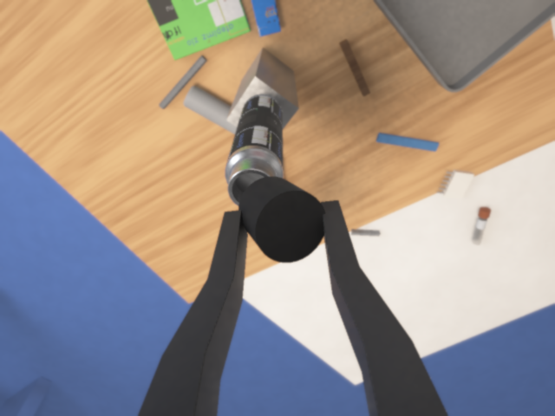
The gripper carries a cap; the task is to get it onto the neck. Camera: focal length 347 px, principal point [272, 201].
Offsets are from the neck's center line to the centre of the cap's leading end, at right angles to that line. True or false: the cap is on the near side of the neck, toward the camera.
True
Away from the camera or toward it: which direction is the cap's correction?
Away from the camera.
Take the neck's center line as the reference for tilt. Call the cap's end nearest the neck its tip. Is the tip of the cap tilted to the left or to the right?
The tip is tilted to the left.
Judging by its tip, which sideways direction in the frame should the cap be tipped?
Right
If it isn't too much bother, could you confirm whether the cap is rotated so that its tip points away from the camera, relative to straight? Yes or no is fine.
Yes
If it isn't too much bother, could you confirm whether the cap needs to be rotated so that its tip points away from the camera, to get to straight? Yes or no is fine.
No
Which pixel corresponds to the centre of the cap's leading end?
[269, 207]
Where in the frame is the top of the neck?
[251, 190]
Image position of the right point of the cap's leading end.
[299, 207]
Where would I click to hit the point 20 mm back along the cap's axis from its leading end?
[288, 224]
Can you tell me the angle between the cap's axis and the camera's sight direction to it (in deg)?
25.0°
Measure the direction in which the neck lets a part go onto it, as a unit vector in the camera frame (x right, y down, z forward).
[0.02, -0.54, 0.84]
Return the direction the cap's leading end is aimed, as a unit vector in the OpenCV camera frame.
[-0.32, -0.26, 0.91]
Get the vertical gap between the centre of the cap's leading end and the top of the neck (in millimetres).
13 mm
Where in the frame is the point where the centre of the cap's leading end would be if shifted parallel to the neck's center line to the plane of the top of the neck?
[270, 190]
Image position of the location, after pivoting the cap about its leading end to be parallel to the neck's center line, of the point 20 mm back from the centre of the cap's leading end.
[268, 239]
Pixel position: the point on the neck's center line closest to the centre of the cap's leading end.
[249, 207]
